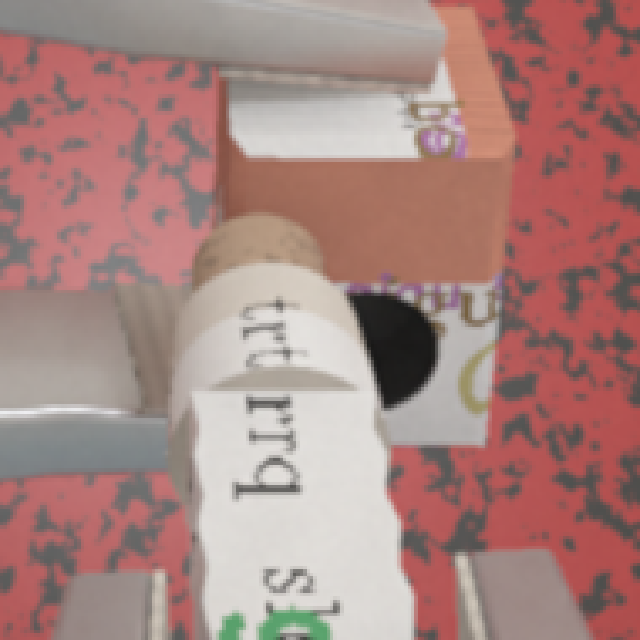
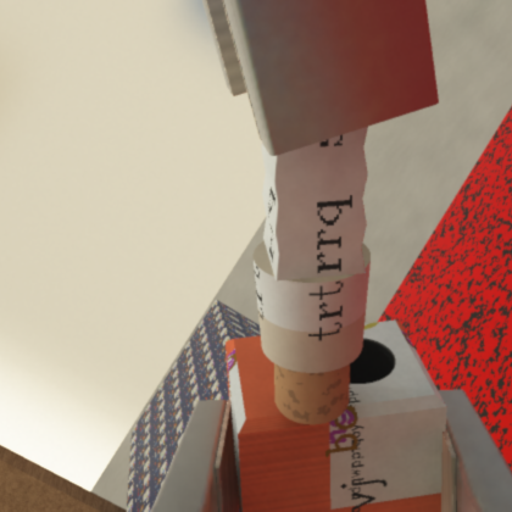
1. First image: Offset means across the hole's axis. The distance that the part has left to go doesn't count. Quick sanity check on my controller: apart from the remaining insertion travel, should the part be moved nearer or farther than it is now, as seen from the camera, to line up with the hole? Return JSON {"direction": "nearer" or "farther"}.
{"direction": "farther"}

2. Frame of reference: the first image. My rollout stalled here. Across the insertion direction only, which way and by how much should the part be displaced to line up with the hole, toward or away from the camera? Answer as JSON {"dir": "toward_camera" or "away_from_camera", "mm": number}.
{"dir": "away_from_camera", "mm": 10}

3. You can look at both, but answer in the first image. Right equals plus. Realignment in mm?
7 mm

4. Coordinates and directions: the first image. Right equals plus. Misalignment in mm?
-7 mm
